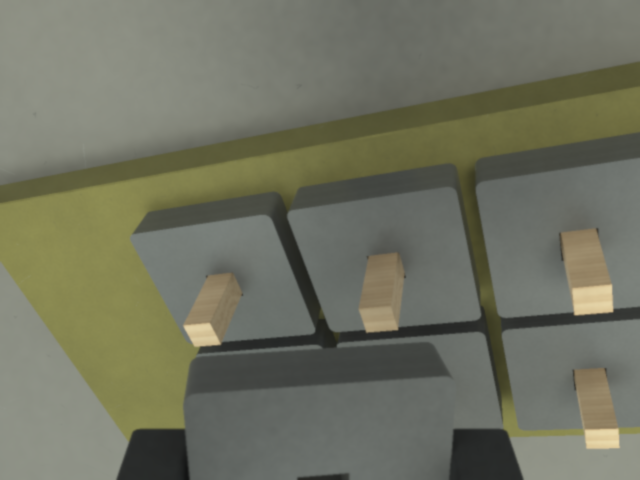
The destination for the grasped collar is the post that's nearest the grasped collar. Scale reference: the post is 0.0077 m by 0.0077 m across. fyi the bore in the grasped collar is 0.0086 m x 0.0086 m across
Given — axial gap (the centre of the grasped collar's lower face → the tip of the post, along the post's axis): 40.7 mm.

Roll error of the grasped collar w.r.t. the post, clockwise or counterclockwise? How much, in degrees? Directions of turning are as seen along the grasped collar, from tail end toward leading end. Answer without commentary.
Clockwise, 15°

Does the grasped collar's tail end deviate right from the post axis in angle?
Yes

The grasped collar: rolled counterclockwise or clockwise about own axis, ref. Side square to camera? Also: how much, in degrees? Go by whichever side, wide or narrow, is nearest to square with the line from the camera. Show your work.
Across its leading end, its midline runs from x=197, y=460 to x=430, y=442
Square to the camera, that would run from x=199, y=472 to x=430, y=430
So it's rolled about 7° clockwise
=> Clockwise, 7°

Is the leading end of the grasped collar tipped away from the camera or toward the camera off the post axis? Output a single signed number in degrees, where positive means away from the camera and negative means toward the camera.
19

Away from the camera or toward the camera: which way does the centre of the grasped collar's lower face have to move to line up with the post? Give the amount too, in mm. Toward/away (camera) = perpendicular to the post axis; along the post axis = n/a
Away, 3.8 mm

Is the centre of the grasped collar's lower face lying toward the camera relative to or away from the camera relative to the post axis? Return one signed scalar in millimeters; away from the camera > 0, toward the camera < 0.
-3.8

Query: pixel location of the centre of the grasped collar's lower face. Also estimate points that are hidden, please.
x=316, y=451

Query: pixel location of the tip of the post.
x=378, y=319

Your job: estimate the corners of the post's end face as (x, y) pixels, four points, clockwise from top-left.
x=358, y=308, x=390, y=305, x=397, y=329, x=366, y=332

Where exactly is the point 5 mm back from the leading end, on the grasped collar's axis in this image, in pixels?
x=319, y=469

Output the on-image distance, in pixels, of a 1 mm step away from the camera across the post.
3.1

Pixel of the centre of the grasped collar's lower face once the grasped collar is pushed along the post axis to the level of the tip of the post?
x=348, y=301
